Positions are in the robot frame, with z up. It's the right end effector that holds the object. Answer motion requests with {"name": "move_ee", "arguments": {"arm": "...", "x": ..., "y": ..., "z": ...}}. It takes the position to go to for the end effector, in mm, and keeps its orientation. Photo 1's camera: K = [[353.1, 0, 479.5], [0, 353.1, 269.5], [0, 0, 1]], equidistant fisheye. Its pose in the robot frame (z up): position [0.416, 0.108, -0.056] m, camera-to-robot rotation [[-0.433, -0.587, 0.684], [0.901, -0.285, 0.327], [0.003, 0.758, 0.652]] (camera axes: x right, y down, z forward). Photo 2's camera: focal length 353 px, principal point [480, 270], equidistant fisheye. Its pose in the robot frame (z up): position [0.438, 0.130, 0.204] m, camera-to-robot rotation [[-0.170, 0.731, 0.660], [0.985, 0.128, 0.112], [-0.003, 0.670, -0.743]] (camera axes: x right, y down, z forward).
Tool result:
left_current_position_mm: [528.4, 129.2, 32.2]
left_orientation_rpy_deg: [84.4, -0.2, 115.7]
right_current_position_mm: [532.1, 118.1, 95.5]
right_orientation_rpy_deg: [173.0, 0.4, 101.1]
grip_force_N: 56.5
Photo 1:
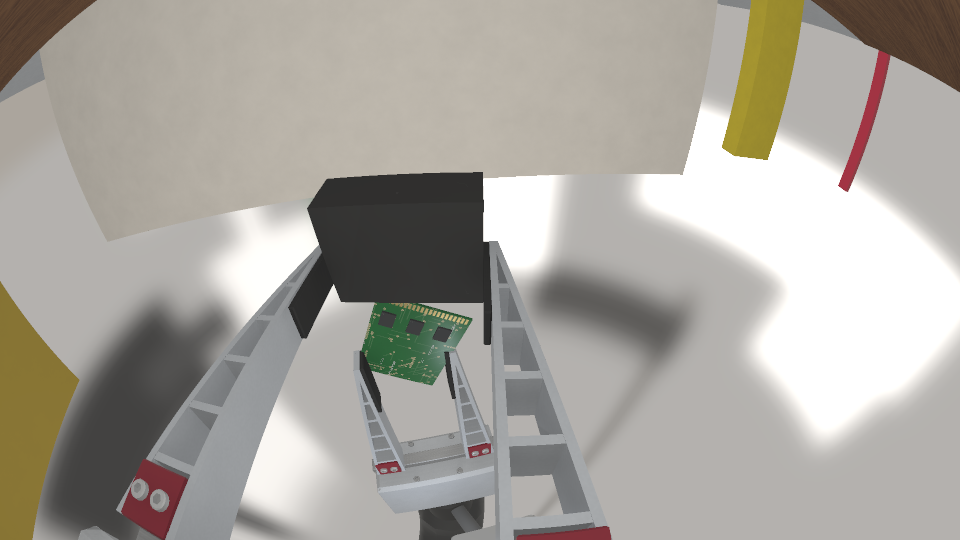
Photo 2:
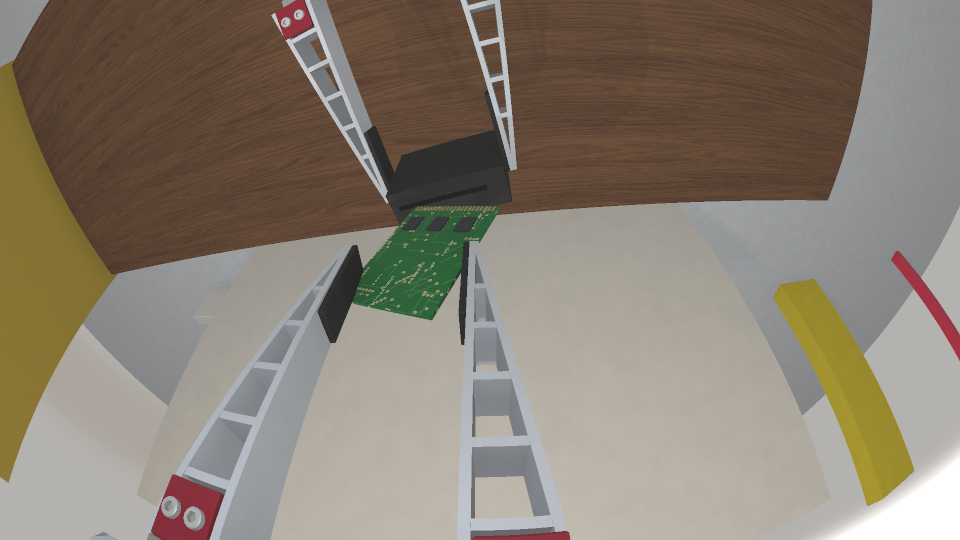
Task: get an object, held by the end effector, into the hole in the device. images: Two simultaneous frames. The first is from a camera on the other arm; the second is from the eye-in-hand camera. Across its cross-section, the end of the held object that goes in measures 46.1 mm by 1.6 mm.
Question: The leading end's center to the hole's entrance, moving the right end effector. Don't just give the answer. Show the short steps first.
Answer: Now at [532.1, 118.1, 95.5]
Move by [3.2, -7.4, -12.0]
x: 532.1 + 3.2 = 535.3
y: 118.1 - 7.4 = 110.7
z: 95.5 - 12.0 = 83.5
Final answer: {"name": "move_ee", "arguments": {"arm": "right", "x": 535.3, "y": 110.7, "z": 83.5}}
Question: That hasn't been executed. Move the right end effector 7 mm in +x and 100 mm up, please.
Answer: {"name": "move_ee", "arguments": {"arm": "right", "x": 539.1, "y": 118.1, "z": 195.5}}
